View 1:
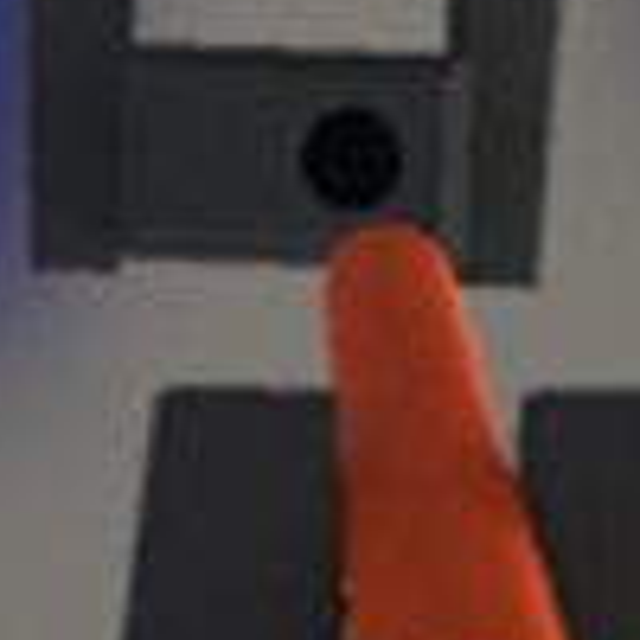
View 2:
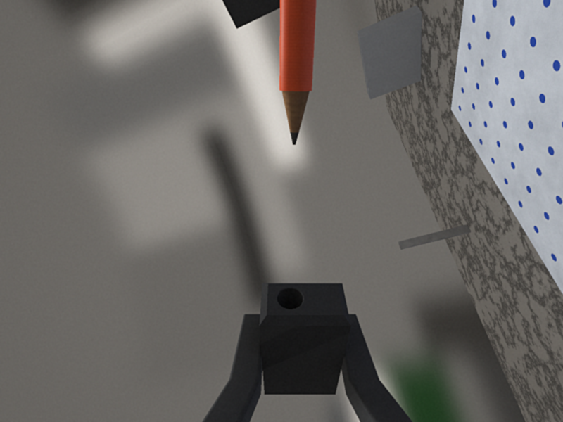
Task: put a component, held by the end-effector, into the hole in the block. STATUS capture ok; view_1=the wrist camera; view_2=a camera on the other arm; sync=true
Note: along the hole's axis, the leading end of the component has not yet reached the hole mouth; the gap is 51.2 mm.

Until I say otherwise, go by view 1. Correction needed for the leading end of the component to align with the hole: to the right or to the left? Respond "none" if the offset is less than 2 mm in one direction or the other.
none
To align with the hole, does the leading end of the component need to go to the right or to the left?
right
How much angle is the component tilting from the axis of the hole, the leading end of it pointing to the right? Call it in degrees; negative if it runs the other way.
+1.1
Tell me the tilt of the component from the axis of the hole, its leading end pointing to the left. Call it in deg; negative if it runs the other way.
-1.1
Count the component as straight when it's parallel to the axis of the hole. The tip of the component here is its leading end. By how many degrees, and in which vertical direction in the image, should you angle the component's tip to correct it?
12.1° down
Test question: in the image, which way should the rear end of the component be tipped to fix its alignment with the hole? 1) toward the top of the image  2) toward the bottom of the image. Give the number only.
1
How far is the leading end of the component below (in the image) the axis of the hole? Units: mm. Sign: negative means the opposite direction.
+7.8
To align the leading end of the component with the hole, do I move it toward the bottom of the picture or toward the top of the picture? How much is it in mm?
7.8 mm up
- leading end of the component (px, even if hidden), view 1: (380, 248)
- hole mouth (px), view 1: (351, 157)
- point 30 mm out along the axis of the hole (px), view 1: (370, 138)
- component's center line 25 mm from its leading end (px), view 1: (398, 342)
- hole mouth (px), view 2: (290, 298)
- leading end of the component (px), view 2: (294, 144)
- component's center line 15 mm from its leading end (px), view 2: (295, 81)
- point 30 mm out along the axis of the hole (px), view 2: (291, 228)
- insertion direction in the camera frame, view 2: [0.00, 0.81, 0.59]
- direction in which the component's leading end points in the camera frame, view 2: [-0.01, 0.91, 0.40]
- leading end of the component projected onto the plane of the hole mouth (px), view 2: (290, 279)
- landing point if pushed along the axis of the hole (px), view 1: (344, 257)
